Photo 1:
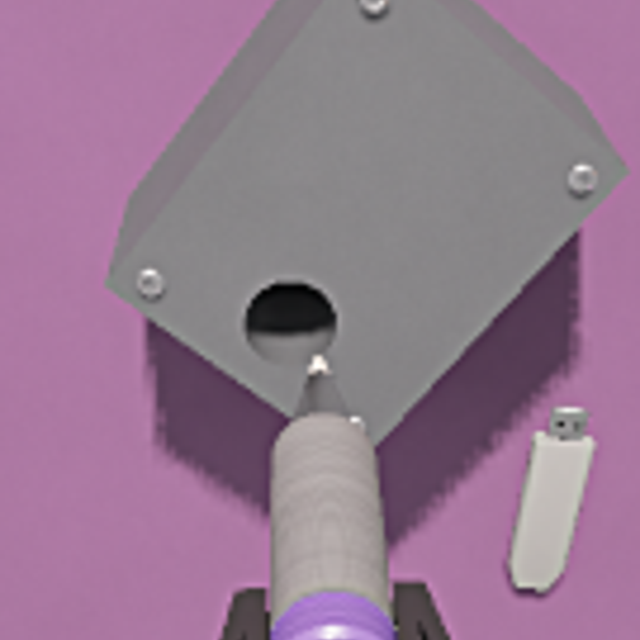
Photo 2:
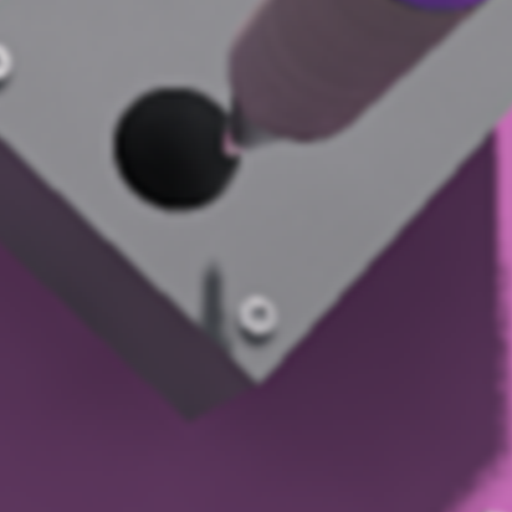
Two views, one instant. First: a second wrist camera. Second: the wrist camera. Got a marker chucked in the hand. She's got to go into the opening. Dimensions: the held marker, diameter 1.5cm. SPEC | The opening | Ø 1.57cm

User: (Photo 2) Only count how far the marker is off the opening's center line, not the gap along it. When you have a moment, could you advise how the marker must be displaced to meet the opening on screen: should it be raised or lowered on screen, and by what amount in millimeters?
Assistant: Raised, 2 mm
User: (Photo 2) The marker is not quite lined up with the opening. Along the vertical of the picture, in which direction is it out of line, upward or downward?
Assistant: Downward
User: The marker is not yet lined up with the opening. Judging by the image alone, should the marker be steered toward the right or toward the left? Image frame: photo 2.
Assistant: Toward the left
